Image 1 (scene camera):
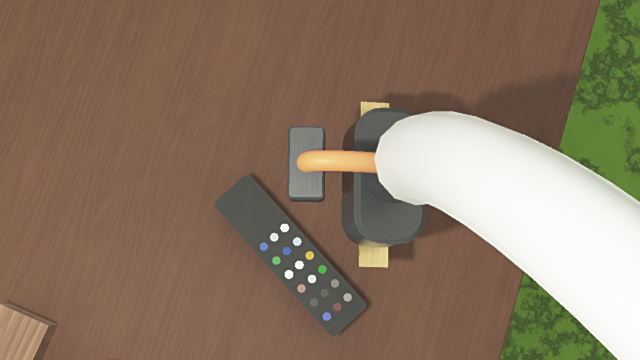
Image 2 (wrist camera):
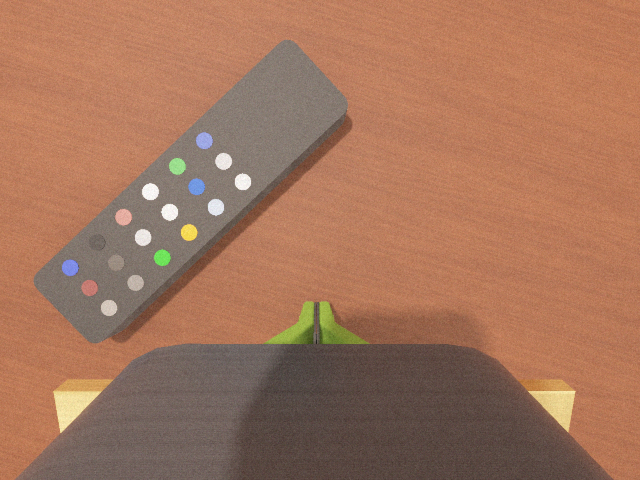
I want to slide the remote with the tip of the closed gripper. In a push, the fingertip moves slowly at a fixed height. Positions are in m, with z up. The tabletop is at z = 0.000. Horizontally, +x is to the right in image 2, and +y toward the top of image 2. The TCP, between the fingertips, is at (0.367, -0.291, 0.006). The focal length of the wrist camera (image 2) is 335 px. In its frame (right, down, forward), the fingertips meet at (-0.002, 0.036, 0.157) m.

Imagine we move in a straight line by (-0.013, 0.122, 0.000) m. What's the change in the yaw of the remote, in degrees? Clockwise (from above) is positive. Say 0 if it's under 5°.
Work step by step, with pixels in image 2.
The push goes from (316, 317) to (288, 53).
In image 2, it goes mostly up.
The center of mass is at (196, 195).
The push's line passes right of the center of mass.
Pushing up, right of the center of mass, turns it counterclockwise.
Answer: -25
